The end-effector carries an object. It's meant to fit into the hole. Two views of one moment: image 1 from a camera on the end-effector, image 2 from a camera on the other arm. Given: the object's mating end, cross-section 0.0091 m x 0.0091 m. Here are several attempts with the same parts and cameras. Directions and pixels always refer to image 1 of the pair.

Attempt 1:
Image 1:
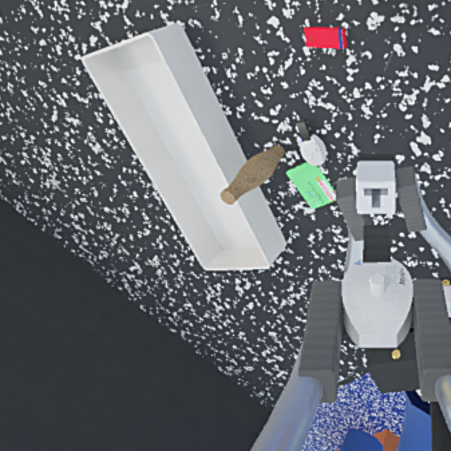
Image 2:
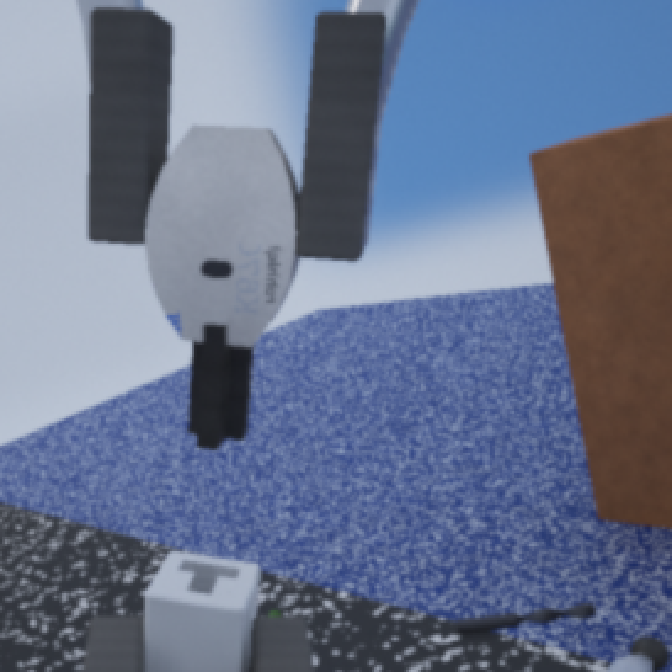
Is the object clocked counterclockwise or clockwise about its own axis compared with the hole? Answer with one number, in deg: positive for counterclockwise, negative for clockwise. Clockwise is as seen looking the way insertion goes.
0
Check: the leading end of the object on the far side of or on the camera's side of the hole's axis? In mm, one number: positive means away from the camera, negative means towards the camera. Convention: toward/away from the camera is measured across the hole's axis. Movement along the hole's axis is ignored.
0
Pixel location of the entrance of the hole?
(376, 198)

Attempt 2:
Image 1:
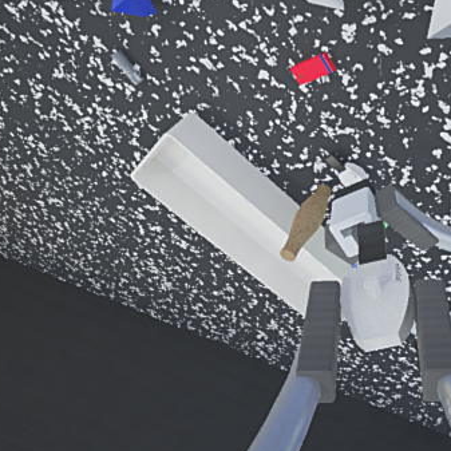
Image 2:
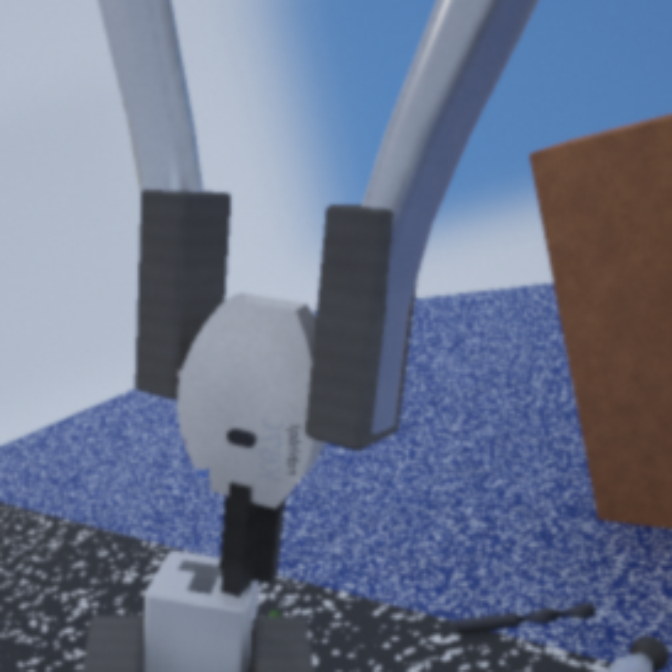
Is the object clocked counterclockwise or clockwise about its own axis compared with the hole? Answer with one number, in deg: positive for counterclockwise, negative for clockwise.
-12
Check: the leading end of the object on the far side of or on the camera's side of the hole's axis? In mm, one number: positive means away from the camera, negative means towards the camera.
-2
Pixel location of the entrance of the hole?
(357, 235)
